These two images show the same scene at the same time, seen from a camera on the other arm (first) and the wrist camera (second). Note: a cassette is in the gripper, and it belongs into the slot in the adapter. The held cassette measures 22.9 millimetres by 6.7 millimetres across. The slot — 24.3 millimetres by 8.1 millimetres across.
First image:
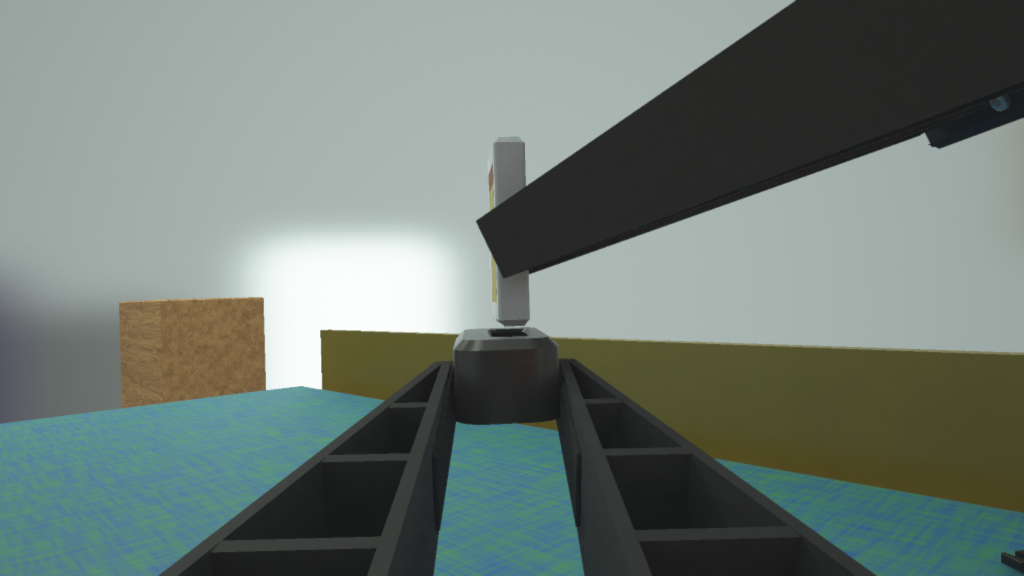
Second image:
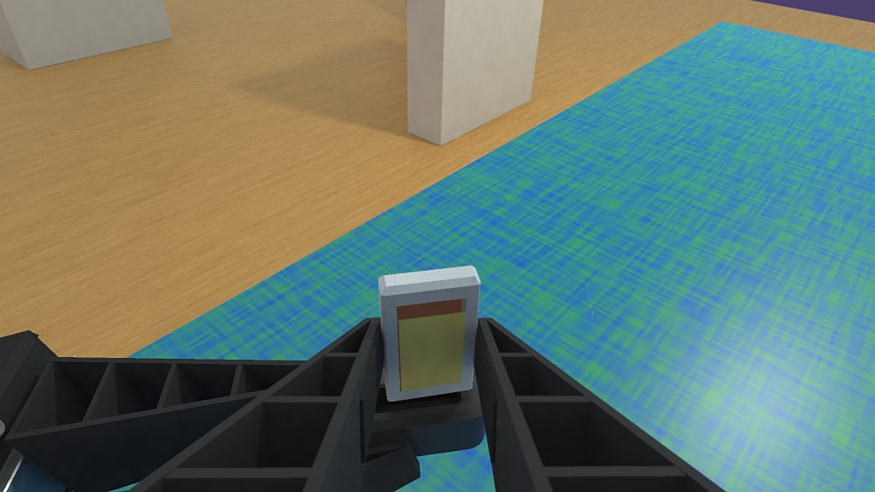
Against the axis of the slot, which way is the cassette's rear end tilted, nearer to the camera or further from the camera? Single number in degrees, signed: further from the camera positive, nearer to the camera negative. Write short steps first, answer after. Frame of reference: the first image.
Tip at [510, 323]
30 mm back along its center line: [506, 191]
If it were straight, that would be at [506, 191]
The difference has a component of 0.0 px further from the camera
At about 0.65 px/mm, that's 0.0 / 0.65 = 0.0 mm
Its rear end leans asin(0.0 / 30) = 0° that way
Final answer: 0
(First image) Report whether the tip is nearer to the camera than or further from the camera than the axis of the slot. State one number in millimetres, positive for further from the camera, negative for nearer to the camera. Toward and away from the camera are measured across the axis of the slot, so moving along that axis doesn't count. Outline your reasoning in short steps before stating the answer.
The first image: tip at [510, 323], slot at [509, 332]
The second image: tip at [428, 388], slot at [416, 393]
Let g be the gap along the axis, d the offset away from the first image's camera, and s the offset to the right in the first image
s ≈ 0.1 mm
In the first image it looks 2.0 mm out along the axis: 1.0 g + 0.07 d = 2.0
In the second image it looks 3.4 mm across the axis (right is positive): 1.0 d + 0.06 s = 3.4
Solving: g = 1.8 mm, d = 3.4 mm
Final answer: 3.4
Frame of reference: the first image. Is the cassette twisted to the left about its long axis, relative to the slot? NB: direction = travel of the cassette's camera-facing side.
no
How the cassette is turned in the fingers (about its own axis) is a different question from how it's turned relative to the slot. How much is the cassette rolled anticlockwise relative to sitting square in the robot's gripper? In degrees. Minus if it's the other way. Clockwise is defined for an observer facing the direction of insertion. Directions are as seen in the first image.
10
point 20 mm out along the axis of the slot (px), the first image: [507, 242]
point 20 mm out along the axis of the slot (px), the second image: [415, 343]
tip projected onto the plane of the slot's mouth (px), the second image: [428, 392]
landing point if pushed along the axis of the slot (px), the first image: [510, 331]
